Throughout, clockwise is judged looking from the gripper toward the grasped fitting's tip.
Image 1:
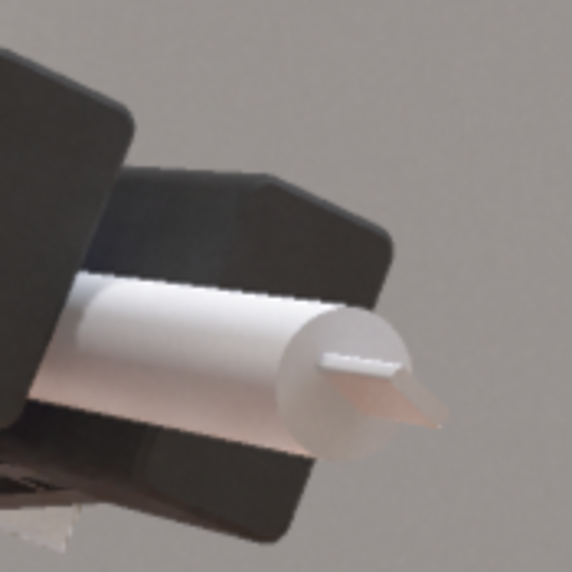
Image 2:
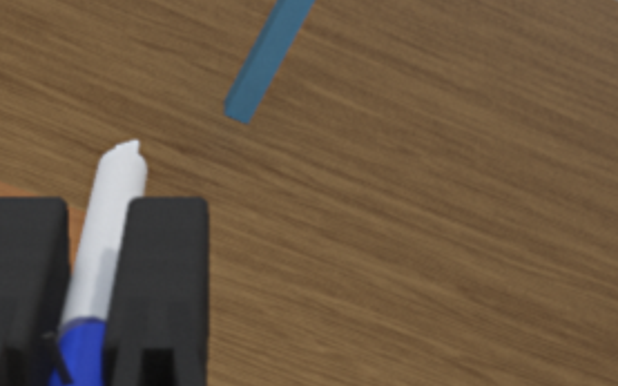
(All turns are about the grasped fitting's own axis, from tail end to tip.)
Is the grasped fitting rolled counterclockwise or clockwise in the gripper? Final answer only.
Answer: counterclockwise

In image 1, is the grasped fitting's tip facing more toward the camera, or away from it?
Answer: toward
